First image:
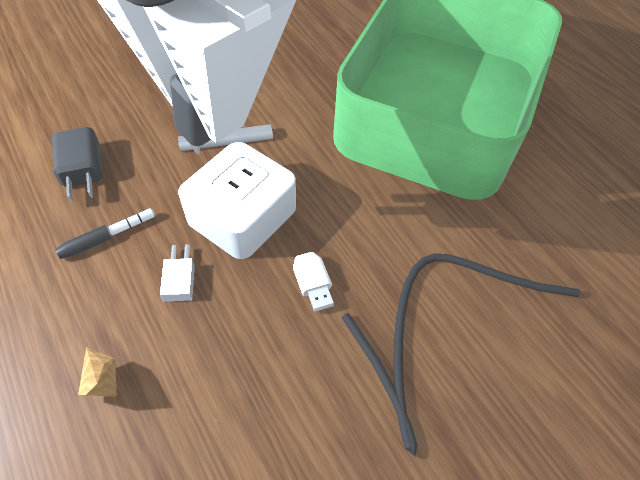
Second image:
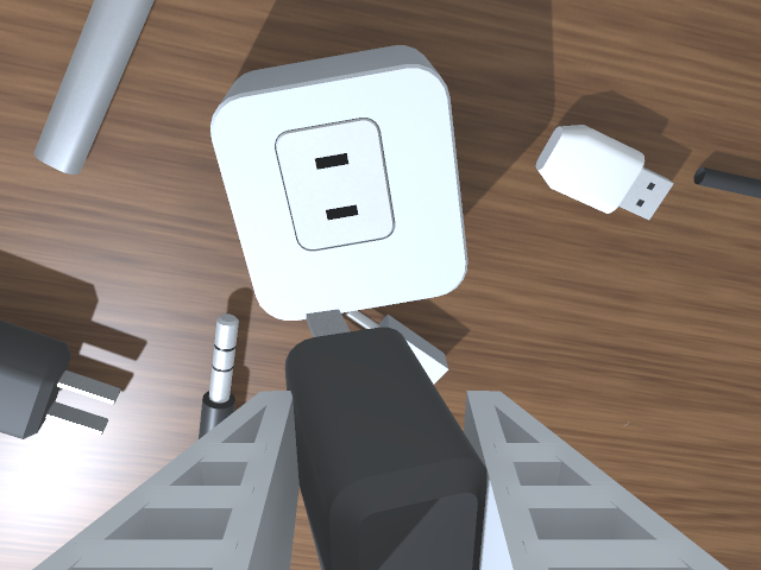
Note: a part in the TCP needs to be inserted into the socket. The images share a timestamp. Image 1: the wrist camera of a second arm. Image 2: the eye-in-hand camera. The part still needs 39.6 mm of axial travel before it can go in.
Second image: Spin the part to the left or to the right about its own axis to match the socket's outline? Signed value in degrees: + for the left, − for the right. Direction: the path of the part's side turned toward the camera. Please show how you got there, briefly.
Across its tip, its midline runs from (307, 345) to (339, 340)
Matched to the socket, that would run from (307, 347) to (339, 338)
So it's rolled about 9° to the right
=> 9

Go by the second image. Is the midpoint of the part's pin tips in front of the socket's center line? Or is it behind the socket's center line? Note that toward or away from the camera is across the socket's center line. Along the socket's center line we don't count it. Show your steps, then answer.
The second image: tip at (323, 342), socket at (337, 187)
The first image: tip at (204, 144), socket at (240, 178)
Let g be the gap along the axis, d the offset away from the second image's camera, and s the offset to the right in the second image
s ≈ -2.7 mm
In the second image it looks 29.6 mm out along the axis: 0.33 g + 0.94 d + 0.03 s = 29.6
In the first image it looks 20.6 mm out along the axis: 0.65 g - 0.39 d - 0.66 s = 20.6
Solving: g = 39.6 mm, d = 17.7 mm
=> Behind

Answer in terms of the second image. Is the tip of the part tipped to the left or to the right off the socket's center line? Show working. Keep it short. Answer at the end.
Tip at (323, 342)
50 mm back along its center line: (405, 539)
If it were straight, that would be at (319, 554)
The difference has a component of 86.2 px to the right
At about 7.85 px/mm, that's 86.2 / 7.85 = 11.0 mm
Its back end leans asin(11.0 / 50) = 13° that way, so its tip points to the left
=> Left

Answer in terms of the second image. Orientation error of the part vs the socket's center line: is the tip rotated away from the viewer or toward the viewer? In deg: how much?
Away, 1°

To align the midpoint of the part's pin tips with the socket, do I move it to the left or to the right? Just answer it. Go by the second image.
Right

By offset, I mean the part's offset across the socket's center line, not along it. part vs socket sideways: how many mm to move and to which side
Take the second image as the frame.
2.7 mm, right
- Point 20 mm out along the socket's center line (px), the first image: (237, 156)
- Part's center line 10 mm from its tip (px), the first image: (204, 134)
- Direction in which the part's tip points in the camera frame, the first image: [-0.19, 0.41, 0.89]
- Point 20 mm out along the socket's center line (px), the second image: (337, 219)
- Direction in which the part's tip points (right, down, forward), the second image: [-0.28, -0.43, 0.86]
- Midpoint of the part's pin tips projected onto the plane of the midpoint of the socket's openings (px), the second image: (325, 256)
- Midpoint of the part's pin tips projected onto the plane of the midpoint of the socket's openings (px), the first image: (214, 190)

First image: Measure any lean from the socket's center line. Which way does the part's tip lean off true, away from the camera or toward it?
Away

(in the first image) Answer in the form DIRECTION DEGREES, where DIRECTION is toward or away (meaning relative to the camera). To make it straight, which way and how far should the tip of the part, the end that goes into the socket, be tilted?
toward 11
